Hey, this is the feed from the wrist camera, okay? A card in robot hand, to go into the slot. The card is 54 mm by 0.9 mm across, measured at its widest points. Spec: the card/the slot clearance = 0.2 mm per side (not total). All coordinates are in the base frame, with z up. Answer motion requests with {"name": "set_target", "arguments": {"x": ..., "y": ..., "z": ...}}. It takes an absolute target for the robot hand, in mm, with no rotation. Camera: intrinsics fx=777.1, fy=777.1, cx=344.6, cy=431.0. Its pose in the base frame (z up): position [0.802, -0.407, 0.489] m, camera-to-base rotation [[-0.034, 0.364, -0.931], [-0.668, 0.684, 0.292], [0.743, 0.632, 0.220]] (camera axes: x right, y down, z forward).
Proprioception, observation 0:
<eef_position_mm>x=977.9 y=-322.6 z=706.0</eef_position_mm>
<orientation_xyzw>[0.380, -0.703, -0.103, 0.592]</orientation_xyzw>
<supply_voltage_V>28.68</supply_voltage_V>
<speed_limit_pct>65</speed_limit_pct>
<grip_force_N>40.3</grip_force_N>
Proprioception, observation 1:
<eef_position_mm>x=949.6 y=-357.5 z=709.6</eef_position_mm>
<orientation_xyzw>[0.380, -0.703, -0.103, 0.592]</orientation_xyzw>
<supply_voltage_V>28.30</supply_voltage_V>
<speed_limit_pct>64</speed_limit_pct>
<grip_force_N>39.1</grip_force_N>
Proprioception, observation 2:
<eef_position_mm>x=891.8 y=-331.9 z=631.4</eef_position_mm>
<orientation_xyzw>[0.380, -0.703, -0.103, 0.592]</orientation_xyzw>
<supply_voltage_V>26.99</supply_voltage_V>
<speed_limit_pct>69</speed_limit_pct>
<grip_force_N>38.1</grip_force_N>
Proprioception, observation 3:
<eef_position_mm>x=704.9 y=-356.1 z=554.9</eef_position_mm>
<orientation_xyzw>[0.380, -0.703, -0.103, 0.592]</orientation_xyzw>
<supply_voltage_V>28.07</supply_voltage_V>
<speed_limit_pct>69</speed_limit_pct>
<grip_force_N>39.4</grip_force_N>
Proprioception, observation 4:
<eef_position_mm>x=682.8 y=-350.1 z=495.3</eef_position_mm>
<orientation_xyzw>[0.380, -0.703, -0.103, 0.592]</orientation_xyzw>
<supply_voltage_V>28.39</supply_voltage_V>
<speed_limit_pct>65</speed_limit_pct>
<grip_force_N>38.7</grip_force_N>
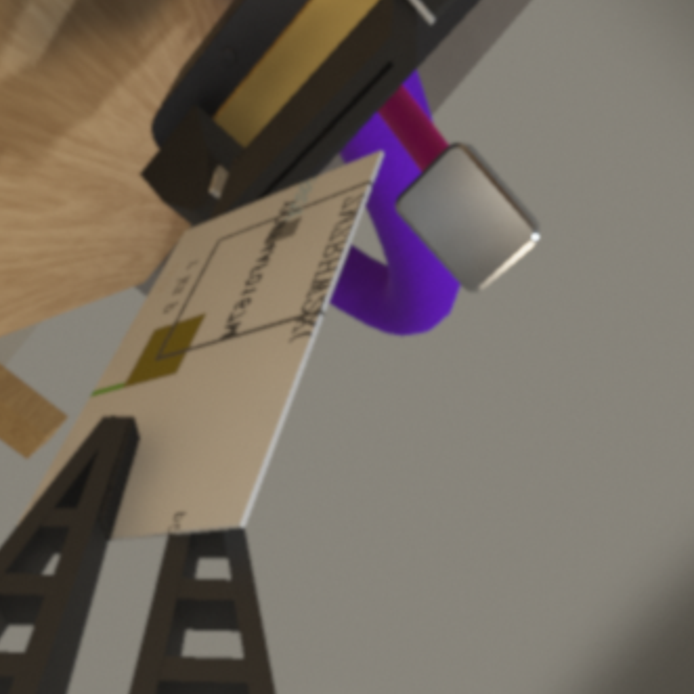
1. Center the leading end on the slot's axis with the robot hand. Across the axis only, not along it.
{"name": "set_target", "arguments": {"x": 685.1, "y": -357.3, "z": 495.5}}

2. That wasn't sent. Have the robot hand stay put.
{"name": "set_target", "arguments": {"x": 682.8, "y": -350.1, "z": 495.3}}

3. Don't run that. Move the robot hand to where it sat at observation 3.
{"name": "set_target", "arguments": {"x": 704.9, "y": -356.1, "z": 554.9}}
